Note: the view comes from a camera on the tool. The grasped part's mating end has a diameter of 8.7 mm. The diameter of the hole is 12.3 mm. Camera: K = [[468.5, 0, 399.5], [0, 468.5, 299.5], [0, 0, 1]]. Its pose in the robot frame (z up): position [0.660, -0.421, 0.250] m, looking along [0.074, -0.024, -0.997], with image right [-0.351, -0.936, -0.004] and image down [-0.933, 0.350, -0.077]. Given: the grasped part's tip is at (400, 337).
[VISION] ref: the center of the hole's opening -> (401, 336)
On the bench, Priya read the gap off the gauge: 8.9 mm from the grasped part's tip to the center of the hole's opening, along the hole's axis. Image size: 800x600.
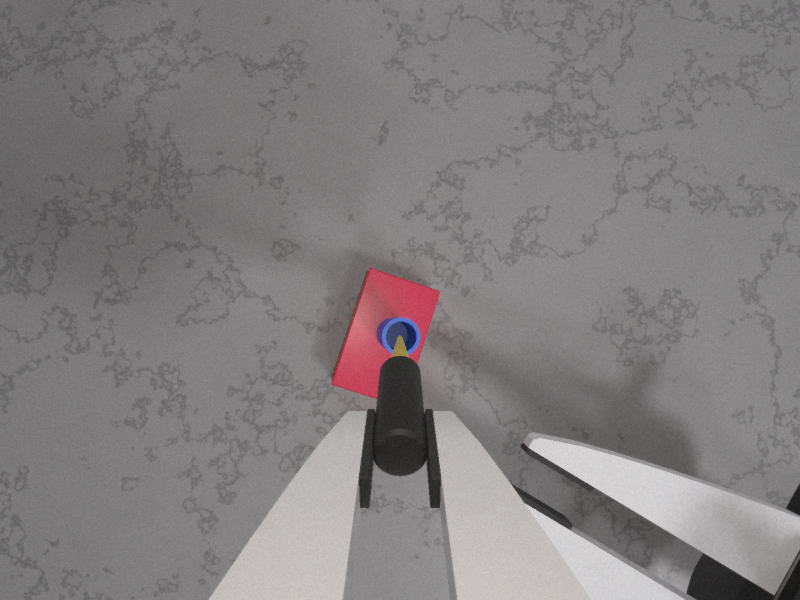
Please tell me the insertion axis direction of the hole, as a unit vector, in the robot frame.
[0.07, 0.09, -0.99]
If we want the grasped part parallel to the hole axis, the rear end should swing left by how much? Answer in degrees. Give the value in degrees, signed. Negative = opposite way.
-6
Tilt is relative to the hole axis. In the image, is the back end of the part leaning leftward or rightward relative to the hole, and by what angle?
Leftward, 6°
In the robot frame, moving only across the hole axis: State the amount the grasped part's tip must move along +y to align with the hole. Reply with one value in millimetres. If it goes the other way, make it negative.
-1.4
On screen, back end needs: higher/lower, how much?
Higher, 20°
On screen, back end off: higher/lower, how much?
Lower, 20°
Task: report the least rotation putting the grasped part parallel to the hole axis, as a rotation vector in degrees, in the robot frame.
[12, 17, 2]
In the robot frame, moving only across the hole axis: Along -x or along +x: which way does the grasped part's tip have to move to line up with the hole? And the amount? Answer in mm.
-x, 0.5 mm
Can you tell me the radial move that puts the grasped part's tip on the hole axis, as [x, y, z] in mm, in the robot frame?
[-0.5, -1.4, -0.2]
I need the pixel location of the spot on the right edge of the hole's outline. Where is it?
(416, 336)
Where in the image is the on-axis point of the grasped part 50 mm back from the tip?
(400, 406)
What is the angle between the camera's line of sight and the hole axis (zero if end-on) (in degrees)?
7 degrees
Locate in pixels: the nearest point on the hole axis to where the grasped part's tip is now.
(403, 337)
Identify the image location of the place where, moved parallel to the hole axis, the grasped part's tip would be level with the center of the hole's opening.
(397, 336)
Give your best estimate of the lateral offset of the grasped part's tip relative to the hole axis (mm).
1.5 mm
